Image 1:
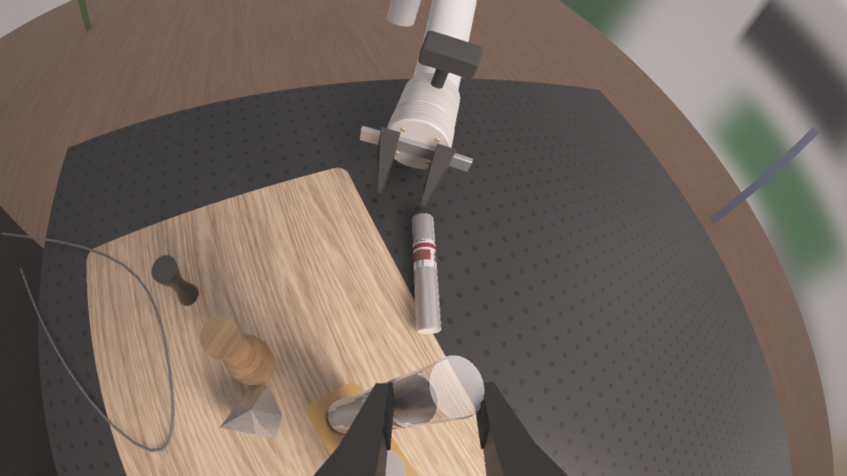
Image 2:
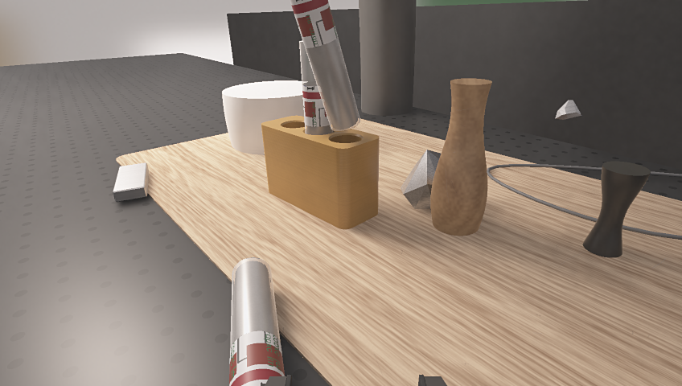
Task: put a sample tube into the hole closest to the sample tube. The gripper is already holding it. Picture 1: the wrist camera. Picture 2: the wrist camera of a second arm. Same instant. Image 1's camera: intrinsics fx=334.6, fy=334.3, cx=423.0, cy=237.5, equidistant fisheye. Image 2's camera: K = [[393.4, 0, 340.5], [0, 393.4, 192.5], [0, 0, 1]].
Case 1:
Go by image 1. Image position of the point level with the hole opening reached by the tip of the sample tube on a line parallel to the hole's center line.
(343, 416)
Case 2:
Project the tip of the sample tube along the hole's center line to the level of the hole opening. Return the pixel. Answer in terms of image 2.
(346, 138)
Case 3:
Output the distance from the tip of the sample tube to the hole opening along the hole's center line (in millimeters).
9.1
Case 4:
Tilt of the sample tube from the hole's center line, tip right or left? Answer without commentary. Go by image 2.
right
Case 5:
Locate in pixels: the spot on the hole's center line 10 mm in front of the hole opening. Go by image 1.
(344, 417)
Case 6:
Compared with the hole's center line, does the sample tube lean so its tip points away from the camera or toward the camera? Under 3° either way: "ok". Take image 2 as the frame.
away
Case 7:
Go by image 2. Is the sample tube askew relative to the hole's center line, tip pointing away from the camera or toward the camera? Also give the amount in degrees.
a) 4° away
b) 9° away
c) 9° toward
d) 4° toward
b
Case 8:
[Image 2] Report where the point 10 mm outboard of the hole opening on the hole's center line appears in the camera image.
(345, 123)
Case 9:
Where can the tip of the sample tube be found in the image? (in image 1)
(344, 416)
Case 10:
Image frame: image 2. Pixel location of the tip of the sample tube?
(345, 125)
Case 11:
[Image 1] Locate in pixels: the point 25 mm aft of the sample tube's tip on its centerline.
(358, 413)
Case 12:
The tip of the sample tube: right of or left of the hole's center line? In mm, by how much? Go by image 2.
0.2 mm right
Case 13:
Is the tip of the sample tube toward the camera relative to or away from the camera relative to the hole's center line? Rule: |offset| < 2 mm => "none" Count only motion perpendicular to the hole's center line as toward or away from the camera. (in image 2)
none
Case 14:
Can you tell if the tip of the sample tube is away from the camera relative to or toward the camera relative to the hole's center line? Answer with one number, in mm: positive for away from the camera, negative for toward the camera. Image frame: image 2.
-0.9
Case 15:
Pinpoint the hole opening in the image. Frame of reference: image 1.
(343, 417)
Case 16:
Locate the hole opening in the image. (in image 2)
(345, 137)
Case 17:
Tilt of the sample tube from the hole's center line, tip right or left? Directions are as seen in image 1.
left
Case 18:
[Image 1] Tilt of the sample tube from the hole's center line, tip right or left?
left
